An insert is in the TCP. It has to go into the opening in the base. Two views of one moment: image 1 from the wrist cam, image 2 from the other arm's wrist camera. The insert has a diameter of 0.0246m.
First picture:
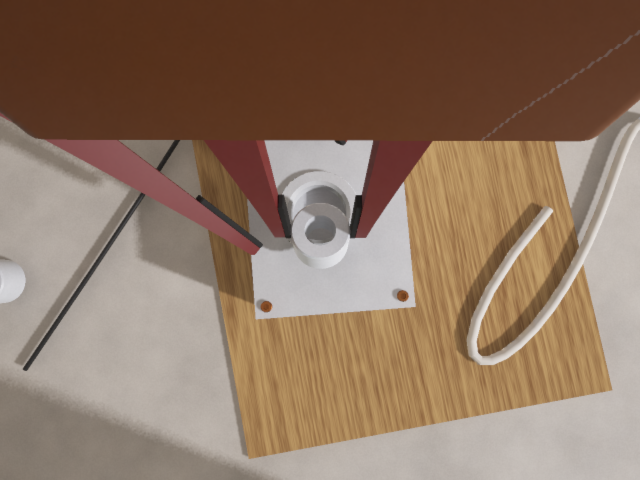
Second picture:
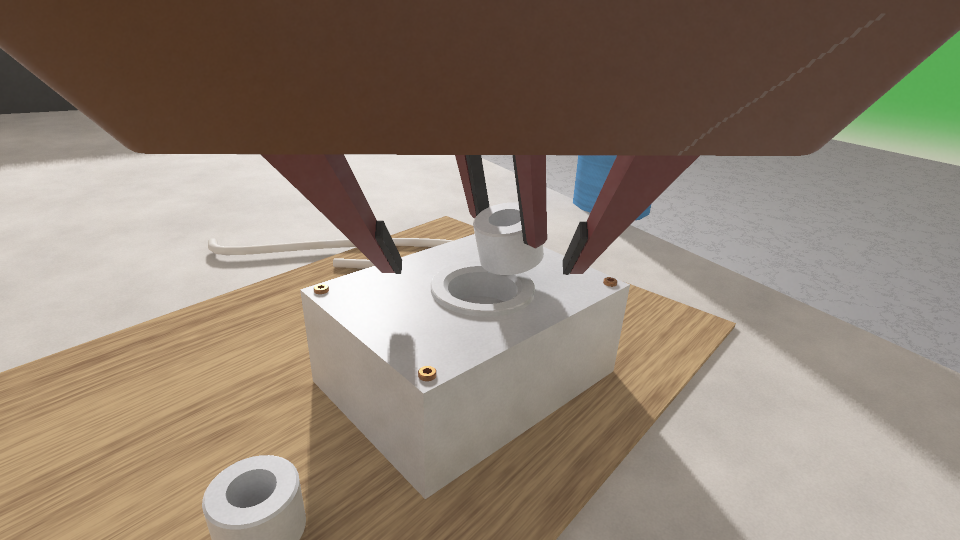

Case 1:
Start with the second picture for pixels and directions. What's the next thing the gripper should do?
Swing the insert's upper end 11 deg to the right and 8 deg away from the viewer, pivoting on its bottom. Shift the insert 10.1 mm to the left and 10.2 mm toward the viewer. Then push it straight in.
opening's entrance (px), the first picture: (318, 211)
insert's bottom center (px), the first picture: (320, 241)
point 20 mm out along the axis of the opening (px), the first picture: (317, 205)
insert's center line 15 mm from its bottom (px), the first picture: (320, 231)
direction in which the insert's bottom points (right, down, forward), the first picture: [0.01, 0.29, 0.96]
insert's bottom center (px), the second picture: (511, 256)
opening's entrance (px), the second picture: (483, 283)
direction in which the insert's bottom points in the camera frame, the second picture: [0.15, 0.81, 0.57]
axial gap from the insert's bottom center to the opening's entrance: 7.1 mm
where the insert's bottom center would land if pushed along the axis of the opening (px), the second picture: (510, 272)
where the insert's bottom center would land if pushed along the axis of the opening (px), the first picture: (320, 242)
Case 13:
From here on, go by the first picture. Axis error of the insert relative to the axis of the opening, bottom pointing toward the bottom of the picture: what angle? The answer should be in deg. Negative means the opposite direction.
13
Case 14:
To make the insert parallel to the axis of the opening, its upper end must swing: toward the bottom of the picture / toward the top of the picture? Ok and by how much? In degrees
down, 13 deg
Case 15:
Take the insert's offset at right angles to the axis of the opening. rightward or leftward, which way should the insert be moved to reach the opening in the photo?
leftward
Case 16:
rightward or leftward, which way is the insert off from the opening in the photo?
rightward
